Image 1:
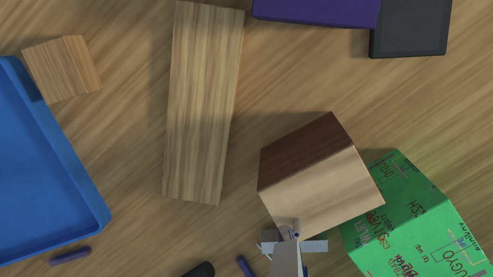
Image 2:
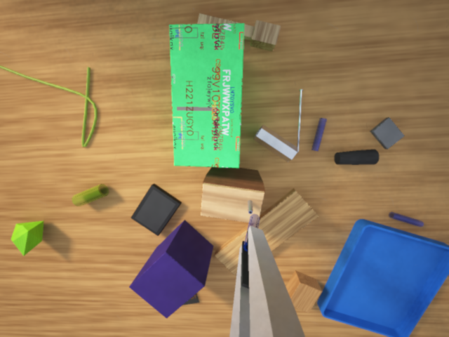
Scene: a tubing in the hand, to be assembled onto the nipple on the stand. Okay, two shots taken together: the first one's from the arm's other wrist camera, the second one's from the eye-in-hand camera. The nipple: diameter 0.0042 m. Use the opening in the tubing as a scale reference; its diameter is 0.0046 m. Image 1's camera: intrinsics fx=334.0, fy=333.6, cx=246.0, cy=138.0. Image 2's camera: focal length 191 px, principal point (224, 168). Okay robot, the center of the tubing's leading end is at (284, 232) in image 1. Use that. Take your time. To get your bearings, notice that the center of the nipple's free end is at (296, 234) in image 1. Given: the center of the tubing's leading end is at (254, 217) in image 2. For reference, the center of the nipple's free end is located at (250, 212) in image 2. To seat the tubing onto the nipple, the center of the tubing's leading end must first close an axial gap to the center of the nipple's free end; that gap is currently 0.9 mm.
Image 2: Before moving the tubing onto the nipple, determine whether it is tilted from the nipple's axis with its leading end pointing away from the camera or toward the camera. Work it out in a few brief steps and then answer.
If it were straight, the tubing would be seen about 37° from end-on
It's seen about 31° from end-on
Its tail end leans 37 - 31 = 6° toward the camera, so its leading end points away from the camera
Final answer: away

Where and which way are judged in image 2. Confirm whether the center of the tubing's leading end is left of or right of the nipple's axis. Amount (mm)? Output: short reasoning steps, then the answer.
Leading end at (254, 217), nipple at (250, 212)
Gap along the axis ≈ 0.9 mm
Pushed straight on, it lands at (254, 217)
Its miss has a component of 4.1 px right
Scale that way ≈ 1.28 px/mm
Offset = 4.1 / 1.28 = 3.2 mm
Final answer: right, 3.2 mm

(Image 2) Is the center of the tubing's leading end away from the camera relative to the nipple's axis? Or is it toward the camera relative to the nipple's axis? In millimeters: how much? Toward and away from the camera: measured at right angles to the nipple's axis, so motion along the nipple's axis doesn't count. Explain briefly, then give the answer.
Image 2: leading end at (254, 217), nipple at (250, 212)
Image 1: leading end at (284, 232), nipple at (296, 234)
Let g be the gap along the axis, d the offset away from image 2's camera, and s the offset to the right in image 2
s ≈ 3.2 mm
In image 2 it looks 4.3 mm out along the axis: 0.58 g + 0.82 d - 0.01 s = 4.3
In image 1 it looks -0.6 mm out along the axis: 0.42 g - 0.65 d + 0.63 s = -0.6
Solving: g = 0.9 mm, d = 4.6 mm
Final answer: away, 4.6 mm

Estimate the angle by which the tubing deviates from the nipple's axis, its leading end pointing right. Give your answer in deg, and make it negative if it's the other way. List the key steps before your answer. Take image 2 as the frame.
Leading end at (254, 217)
10 mm back along its center line: (253, 224)
If it were straight, that would be at (255, 226)
The difference has a component of 1.9 px left
At about 1.36 px/mm, that's 1.9 / 1.36 = 1.4 mm
Its tail end leans asin(1.4 / 10) = 8° that way, so its leading end points right
Final answer: 8

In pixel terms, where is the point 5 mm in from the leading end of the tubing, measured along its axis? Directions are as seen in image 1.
(285, 236)

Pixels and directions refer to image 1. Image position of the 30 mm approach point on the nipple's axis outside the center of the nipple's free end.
(294, 270)

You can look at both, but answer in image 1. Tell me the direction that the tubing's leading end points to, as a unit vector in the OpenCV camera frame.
[-0.01, -0.15, 0.99]

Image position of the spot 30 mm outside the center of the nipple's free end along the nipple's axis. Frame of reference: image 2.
(251, 239)

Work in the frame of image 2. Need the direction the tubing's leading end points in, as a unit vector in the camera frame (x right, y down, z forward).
[0.24, -0.28, 0.93]

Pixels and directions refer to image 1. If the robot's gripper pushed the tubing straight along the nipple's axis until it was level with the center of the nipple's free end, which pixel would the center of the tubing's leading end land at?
(284, 231)
